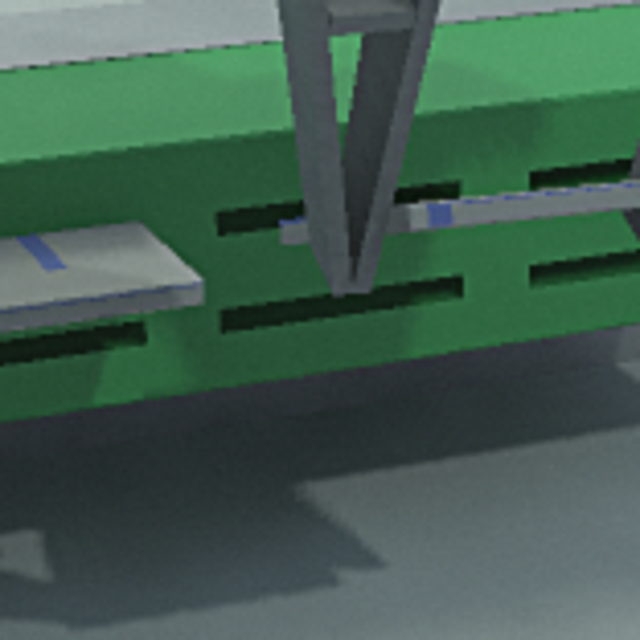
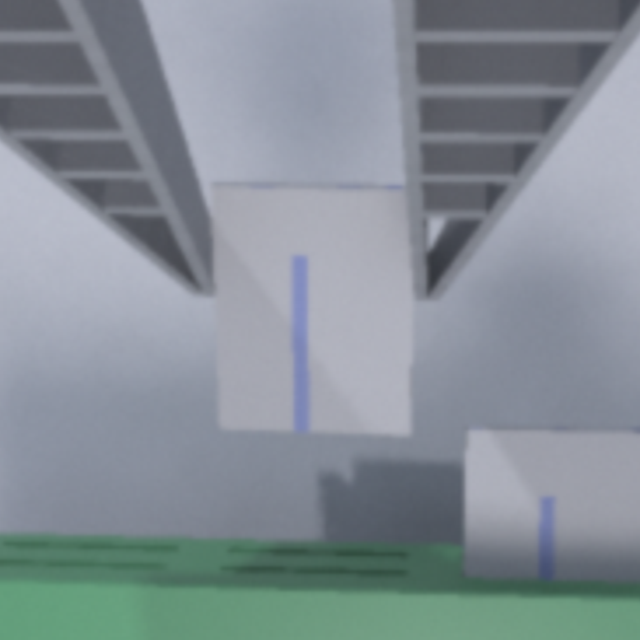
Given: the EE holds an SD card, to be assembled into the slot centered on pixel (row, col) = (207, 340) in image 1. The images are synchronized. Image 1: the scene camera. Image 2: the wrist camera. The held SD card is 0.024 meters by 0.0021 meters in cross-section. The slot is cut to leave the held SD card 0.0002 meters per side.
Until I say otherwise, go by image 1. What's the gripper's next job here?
Tilt the SD card's rear end 17° down in the image, pivoting on its leading end. Shift the SD card 3.9 mm down in the image. Then guide it straight in.
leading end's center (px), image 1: (412,219)
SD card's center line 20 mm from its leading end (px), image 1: (498,209)
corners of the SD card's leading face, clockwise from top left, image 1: (278,221), (537,194), (540,218), (281,245)
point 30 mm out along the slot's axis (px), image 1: (465,296)
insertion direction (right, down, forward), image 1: [-0.39, -0.18, 0.91]
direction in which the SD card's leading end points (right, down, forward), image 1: [-0.36, 0.12, 0.93]
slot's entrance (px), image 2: (313,570)
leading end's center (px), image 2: (315,429)
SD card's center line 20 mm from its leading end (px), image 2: (313,280)
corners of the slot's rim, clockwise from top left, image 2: (221,565), (407,570), (407,575), (218,570)
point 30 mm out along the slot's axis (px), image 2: (315,339)
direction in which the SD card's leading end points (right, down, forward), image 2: [0.01, 0.93, 0.36]
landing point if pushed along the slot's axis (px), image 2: (313,578)
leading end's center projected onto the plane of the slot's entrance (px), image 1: (336,168)
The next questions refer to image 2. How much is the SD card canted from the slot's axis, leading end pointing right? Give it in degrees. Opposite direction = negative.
1
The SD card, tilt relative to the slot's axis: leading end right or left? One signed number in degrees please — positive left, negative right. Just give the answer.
-1
